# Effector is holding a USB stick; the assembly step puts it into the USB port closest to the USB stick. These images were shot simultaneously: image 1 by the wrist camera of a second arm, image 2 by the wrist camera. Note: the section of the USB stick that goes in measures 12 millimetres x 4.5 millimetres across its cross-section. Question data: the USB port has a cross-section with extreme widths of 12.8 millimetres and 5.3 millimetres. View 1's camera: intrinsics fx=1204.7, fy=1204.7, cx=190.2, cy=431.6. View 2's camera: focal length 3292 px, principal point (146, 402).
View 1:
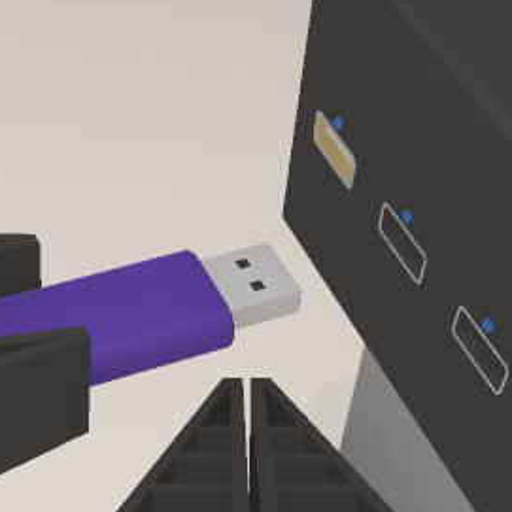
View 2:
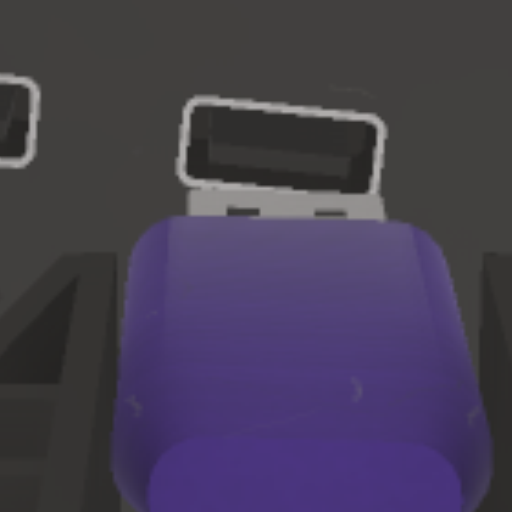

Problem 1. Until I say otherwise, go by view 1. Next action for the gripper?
Twist the USB stick 5° clockwise, as seen from its back end. Then guide it straight in.
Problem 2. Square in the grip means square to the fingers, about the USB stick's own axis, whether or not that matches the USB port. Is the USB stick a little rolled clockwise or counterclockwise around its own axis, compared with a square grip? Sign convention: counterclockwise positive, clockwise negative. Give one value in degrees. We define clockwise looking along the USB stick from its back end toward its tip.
-2
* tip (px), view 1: (283, 276)
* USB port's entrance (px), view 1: (401, 243)
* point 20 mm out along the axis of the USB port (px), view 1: (286, 274)
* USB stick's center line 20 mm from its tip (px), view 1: (161, 310)
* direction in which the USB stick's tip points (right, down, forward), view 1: [0.92, -0.28, 0.26]
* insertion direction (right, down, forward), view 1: [0.92, -0.28, 0.26]
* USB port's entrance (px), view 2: (281, 150)
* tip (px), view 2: (283, 225)
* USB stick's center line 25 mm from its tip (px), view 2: (292, 339)
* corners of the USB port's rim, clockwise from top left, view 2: (192, 102), (379, 122), (369, 197), (183, 177)
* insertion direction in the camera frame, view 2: [0.02, -0.31, 0.95]
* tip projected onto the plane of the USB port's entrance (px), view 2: (279, 148)
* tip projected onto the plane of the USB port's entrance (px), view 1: (402, 244)
